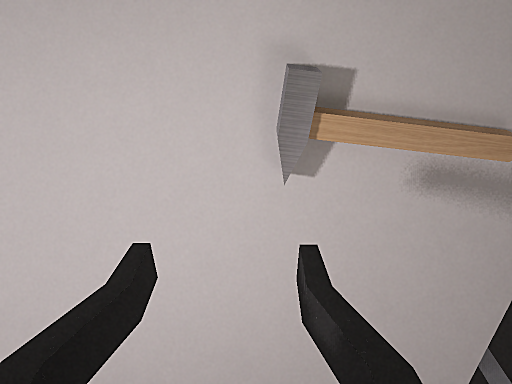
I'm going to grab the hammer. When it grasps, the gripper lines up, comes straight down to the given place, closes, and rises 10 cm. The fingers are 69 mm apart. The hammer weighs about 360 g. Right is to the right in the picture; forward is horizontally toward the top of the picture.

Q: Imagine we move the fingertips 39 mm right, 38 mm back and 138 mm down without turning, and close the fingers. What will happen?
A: The fingers miss it, and close on air.
